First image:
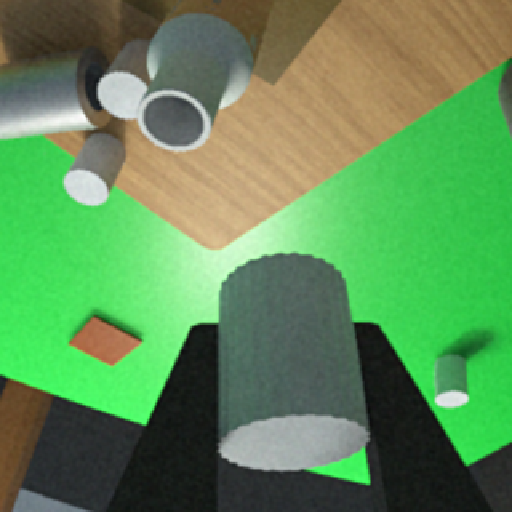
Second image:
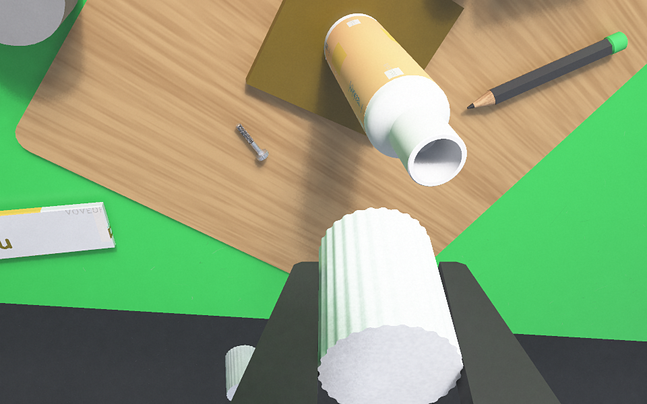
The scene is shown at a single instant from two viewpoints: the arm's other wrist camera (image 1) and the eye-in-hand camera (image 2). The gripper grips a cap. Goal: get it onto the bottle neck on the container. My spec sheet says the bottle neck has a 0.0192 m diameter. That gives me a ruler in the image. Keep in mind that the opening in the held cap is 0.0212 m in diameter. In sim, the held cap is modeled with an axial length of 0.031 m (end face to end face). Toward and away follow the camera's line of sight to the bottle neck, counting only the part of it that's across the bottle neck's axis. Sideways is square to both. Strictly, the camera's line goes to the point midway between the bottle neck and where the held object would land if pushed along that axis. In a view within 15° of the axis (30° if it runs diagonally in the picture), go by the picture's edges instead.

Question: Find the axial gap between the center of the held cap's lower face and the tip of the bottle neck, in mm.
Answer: 44 mm

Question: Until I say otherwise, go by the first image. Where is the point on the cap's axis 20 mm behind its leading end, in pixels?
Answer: [290, 386]

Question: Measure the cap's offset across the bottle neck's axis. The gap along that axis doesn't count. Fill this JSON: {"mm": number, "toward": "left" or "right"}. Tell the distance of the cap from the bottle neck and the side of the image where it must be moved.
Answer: {"mm": 33, "toward": "left"}

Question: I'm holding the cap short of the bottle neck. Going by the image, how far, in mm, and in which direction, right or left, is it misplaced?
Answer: 33 mm, right

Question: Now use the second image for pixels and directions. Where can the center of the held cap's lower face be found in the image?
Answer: [374, 252]

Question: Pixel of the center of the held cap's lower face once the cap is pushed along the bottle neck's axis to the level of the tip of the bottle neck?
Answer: [335, 154]

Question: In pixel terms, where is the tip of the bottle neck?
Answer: [437, 161]

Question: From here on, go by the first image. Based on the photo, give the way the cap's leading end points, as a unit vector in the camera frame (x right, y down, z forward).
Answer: [0.00, -0.76, 0.66]

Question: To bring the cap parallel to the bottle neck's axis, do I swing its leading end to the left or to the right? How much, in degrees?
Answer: Right, 10°

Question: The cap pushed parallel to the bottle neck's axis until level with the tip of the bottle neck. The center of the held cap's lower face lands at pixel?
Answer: [302, 155]

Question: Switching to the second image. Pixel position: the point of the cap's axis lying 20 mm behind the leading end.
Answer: [383, 322]

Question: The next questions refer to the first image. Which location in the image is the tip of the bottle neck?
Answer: [173, 121]

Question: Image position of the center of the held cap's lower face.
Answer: [283, 294]

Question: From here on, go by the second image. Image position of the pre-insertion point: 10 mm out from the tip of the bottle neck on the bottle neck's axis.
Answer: [450, 178]

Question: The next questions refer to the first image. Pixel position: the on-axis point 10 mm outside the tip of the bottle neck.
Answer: [162, 145]

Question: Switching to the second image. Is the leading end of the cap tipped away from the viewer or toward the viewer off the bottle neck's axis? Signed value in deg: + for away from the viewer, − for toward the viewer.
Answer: 5

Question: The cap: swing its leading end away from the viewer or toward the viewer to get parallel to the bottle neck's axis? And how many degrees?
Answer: Toward, 5°

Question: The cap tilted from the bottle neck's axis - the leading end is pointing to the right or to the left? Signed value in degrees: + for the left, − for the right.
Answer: -9
